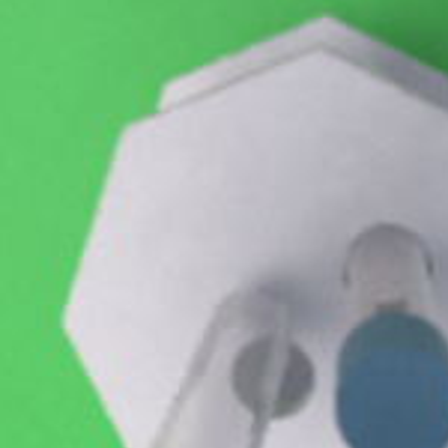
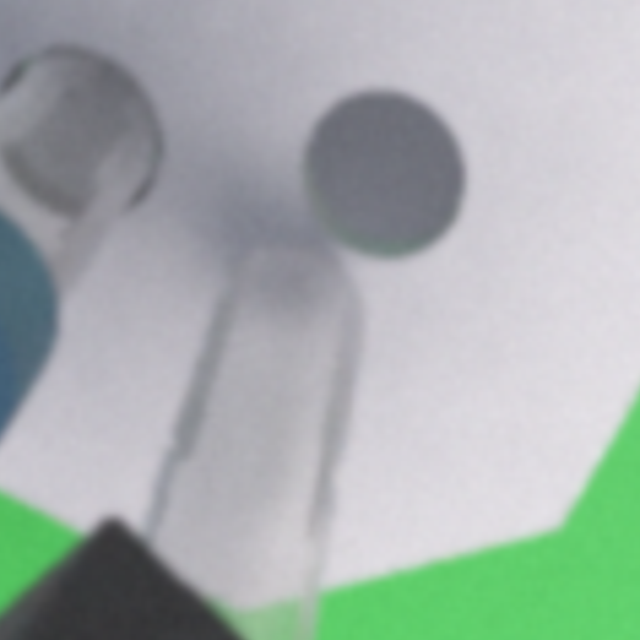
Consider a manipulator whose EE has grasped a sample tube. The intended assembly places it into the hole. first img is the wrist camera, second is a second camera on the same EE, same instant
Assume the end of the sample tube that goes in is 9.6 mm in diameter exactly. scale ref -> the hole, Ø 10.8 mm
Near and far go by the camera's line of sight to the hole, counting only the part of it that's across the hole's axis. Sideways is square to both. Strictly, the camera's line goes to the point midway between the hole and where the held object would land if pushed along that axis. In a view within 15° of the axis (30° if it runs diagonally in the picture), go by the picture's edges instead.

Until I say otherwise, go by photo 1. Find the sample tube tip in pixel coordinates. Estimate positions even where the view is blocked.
[253, 326]
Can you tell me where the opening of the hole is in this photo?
[273, 378]
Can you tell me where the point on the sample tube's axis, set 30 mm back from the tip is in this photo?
[220, 413]
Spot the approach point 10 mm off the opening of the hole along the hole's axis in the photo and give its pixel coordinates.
[268, 406]
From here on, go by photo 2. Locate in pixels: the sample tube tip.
[293, 313]
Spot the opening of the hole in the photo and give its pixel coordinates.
[384, 176]
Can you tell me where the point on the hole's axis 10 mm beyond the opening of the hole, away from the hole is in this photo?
[373, 215]
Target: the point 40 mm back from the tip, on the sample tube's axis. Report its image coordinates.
[227, 573]
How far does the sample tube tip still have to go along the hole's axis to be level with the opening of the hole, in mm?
7 mm
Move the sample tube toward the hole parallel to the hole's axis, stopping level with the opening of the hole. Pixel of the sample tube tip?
[304, 281]
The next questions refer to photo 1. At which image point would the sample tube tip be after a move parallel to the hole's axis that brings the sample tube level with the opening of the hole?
[257, 309]
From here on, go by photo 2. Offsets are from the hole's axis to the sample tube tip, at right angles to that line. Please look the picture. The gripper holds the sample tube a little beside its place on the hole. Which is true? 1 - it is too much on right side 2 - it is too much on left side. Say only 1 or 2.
2
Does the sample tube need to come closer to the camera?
Yes.
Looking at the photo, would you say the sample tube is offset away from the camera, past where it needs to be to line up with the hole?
Yes
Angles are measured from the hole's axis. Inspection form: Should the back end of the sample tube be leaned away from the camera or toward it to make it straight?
The back end should be leaned 2° toward the camera.
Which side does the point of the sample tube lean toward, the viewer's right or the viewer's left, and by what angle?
The viewer's left, 2°
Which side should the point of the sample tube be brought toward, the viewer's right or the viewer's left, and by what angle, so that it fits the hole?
The viewer's right, 2°
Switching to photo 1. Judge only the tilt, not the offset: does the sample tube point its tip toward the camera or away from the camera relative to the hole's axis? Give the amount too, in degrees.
0°
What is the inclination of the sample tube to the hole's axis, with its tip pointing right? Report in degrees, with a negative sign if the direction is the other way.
2
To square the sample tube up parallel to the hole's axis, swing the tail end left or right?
Right
